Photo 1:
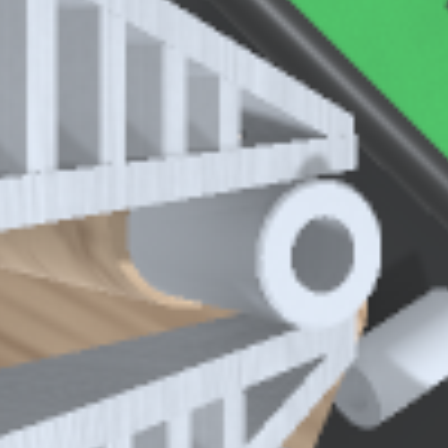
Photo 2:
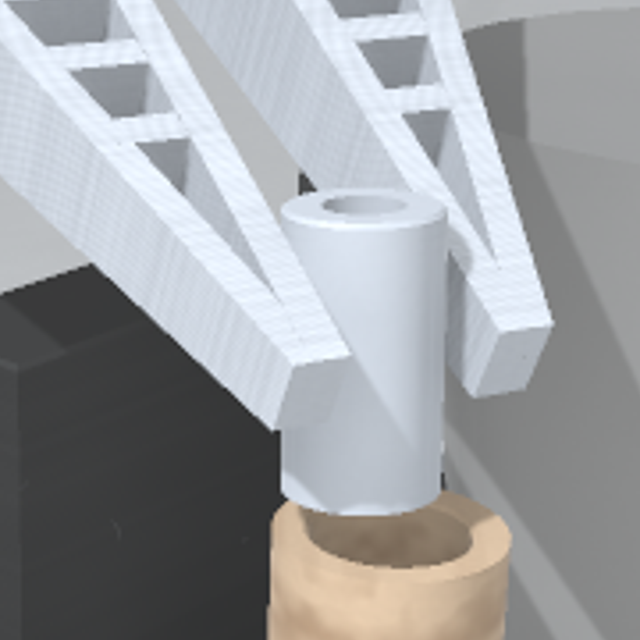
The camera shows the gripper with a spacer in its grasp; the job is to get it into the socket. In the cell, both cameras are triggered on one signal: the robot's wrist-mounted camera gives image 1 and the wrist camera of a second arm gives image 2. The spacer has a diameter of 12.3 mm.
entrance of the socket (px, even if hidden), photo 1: x=190, y=211
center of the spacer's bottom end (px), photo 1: x=185, y=230
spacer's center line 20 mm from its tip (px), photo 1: x=308, y=252
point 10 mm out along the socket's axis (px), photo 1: x=253, y=220
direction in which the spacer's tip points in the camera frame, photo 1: [-0.63, 0.00, 0.78]
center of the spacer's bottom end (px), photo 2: x=360, y=486
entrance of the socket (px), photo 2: x=390, y=529
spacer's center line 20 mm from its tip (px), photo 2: x=363, y=234
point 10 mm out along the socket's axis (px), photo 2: x=397, y=408
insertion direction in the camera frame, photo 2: [0.01, 0.94, 0.35]
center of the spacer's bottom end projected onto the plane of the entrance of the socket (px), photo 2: x=358, y=520
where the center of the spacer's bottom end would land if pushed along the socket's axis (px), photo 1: x=168, y=228

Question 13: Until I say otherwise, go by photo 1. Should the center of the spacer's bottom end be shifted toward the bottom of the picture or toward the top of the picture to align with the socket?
up

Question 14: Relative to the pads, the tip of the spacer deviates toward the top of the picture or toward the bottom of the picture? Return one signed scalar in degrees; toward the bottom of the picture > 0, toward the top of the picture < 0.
0

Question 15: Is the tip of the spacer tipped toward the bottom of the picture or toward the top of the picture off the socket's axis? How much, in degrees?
up, 1 degree

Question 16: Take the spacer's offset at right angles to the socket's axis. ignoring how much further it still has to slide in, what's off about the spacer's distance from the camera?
it's too close

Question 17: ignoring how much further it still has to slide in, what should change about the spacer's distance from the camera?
make it farther

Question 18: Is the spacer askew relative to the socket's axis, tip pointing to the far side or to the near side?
far side

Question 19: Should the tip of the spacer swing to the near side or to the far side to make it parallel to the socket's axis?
near side

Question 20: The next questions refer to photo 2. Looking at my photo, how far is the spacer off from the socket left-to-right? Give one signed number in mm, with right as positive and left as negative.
-2.5 mm

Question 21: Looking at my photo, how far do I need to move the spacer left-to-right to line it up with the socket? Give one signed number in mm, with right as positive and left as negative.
+2.5 mm
